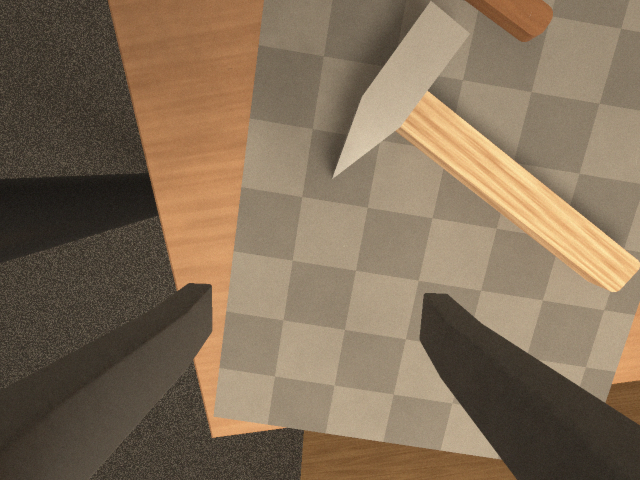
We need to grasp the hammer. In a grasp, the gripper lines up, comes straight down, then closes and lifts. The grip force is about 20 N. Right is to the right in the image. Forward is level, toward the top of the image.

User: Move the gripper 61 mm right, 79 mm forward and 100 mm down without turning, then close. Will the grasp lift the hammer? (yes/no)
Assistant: no

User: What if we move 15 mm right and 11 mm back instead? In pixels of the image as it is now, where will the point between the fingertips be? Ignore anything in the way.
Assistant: [355, 338]

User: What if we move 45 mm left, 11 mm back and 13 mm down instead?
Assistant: [212, 326]
